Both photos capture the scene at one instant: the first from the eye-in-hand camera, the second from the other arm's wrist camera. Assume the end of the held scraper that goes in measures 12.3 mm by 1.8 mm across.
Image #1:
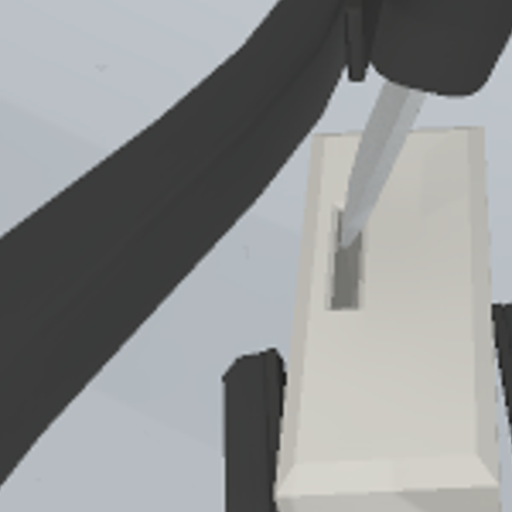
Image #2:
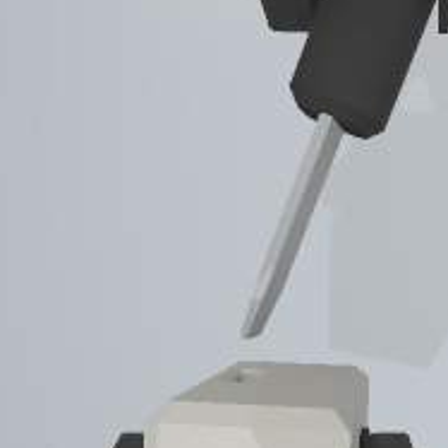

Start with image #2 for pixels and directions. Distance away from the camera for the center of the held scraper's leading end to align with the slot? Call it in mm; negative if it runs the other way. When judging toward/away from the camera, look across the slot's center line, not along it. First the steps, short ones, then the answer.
Image #2: tip at x=250, y=336, slot at x=244, y=375
Image #1: tip at x=347, y=213, slot at x=347, y=253
Let g be the gap along the axis, d the offset away from image #2's camera, and s the offset to the right in image #2
s ≈ 0.9 mm
In image #2 it looks 6.0 mm out along the axis: 0.99 g + 0.14 d = 6.0
In image #1 it looks 4.5 mm out along the axis: 0.54 g + 0.84 d - 0.02 s = 4.5
Solving: g = 5.8 mm, d = 1.6 mm
=> -1.6
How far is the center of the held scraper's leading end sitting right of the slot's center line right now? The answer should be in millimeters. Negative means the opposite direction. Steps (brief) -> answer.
Tip at x=250, y=336, slot at x=244, y=375
Gap along the axis ≈ 5.8 mm
Pushed straight in, it lands at x=250, y=373
Its miss has a component of 6.0 px right
Scale that way ≈ 6.55 px/mm
Offset = 6.0 / 6.55 = 0.9 mm
=> 0.9
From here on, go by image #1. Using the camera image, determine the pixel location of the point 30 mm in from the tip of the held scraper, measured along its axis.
x=414, y=64
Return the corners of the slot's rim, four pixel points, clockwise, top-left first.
x=338, y=206, x=362, y=205, x=357, y=303, x=330, y=305
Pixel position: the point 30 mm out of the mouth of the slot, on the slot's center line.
x=319, y=102
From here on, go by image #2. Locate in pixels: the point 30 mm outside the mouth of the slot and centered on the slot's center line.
x=247, y=172
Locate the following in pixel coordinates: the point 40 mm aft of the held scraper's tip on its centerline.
x=349, y=79
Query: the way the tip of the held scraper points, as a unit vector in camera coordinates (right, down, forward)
[-0.37, 0.91, 0.18]
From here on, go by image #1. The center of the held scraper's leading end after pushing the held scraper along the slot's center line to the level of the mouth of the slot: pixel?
x=352, y=239
